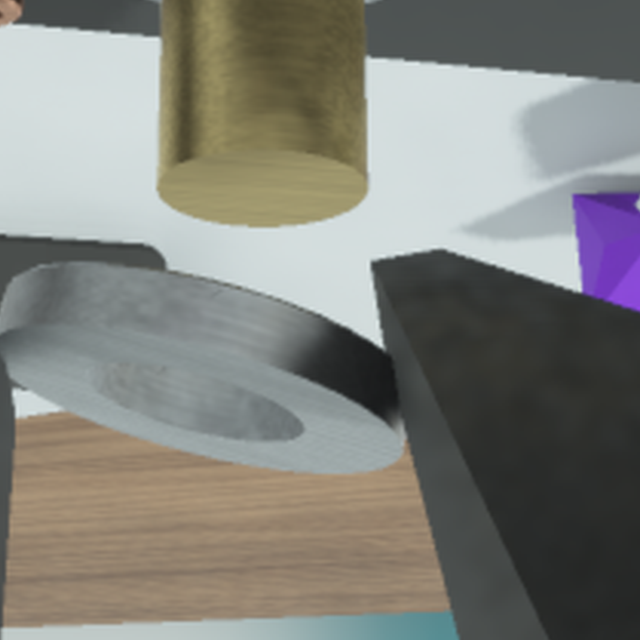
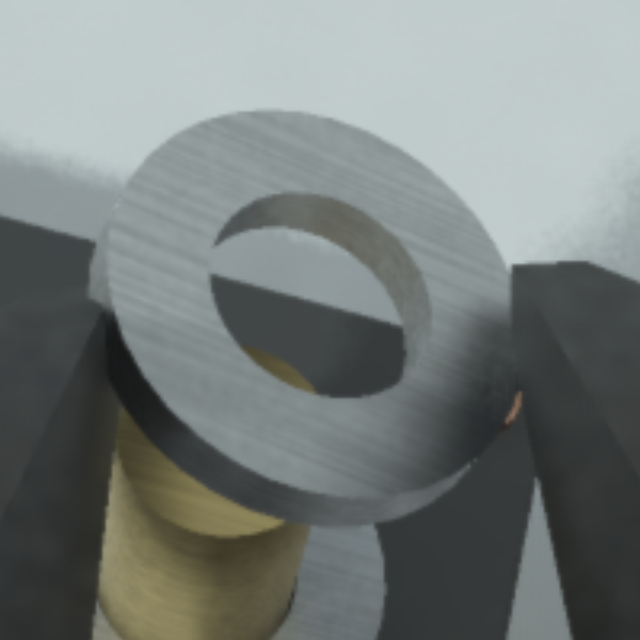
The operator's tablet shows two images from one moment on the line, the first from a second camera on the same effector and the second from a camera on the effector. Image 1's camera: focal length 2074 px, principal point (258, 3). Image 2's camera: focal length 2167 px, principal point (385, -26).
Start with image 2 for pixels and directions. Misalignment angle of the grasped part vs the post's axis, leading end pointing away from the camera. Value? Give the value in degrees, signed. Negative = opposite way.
-3
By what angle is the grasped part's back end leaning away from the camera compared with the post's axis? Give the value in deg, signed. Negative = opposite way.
3
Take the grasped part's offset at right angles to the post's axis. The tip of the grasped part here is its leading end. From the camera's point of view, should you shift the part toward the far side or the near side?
The near side
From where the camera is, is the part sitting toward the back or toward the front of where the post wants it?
back
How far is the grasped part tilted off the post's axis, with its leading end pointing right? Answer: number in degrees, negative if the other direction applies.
-13
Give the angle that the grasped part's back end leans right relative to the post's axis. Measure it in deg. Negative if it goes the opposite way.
13
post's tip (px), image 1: (262, 190)
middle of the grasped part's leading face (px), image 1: (209, 342)
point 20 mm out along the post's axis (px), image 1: (261, 498)
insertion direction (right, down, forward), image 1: [0.00, -0.90, 0.45]
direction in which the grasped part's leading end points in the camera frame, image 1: [0.23, -0.87, 0.42]
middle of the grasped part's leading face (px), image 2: (298, 326)
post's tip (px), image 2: (225, 436)
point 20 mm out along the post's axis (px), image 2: (262, 263)
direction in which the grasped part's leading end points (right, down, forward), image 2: [-0.38, 0.62, 0.68]
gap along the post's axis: 9 mm
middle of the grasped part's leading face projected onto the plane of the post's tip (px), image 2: (278, 403)
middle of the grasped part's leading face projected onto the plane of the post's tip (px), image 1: (211, 205)
